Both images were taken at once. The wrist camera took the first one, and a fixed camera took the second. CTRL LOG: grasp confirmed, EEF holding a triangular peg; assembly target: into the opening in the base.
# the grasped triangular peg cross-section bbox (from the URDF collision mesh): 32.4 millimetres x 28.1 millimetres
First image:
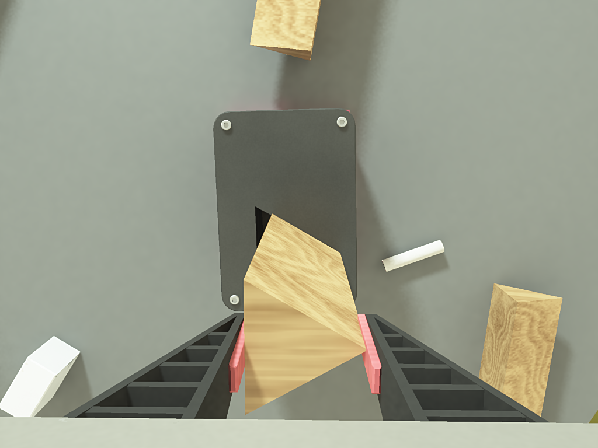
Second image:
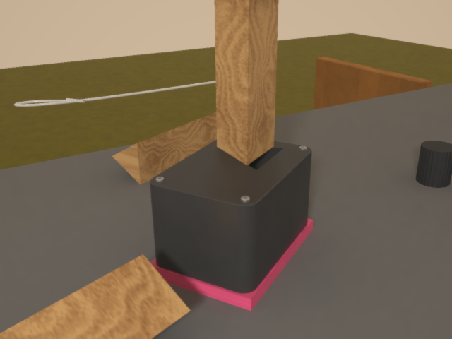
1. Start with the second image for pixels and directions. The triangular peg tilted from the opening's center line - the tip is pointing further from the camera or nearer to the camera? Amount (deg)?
0°
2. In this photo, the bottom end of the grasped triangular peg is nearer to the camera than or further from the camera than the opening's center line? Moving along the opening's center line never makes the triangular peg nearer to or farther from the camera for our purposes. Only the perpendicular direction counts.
Further
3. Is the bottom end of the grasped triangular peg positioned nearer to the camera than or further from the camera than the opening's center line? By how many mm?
3.6 mm further
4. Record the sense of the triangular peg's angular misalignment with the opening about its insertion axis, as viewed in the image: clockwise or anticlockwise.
clockwise
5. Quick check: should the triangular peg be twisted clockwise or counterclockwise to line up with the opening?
counterclockwise
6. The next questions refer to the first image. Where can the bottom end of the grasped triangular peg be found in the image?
(294, 252)
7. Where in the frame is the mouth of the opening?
(282, 249)
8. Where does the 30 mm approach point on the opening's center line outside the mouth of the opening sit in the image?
(278, 266)
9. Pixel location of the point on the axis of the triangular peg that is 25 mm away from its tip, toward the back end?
(293, 267)
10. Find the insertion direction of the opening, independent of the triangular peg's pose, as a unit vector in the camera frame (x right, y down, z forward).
[0.01, -0.16, 0.99]
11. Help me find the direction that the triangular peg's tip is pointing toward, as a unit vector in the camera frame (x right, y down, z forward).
[0.01, -0.16, 0.99]
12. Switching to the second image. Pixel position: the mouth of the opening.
(253, 155)
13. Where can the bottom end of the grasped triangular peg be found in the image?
(245, 152)
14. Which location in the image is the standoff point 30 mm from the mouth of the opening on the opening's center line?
(254, 101)
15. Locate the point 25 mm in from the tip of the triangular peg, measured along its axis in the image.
(246, 108)
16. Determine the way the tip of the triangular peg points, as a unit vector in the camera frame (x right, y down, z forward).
[0.01, 0.92, 0.40]
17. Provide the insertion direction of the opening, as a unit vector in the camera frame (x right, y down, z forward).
[0.01, 0.92, 0.40]
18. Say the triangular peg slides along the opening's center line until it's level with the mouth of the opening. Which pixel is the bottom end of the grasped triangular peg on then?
(245, 152)
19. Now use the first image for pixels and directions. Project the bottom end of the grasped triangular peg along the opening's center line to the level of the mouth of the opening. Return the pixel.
(294, 252)
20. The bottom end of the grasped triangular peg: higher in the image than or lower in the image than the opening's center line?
Lower
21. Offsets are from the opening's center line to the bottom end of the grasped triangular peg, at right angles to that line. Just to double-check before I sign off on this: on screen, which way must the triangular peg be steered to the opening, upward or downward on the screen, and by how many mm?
Upward, 1.4 mm
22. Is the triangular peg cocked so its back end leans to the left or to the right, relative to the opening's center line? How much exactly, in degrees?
0°
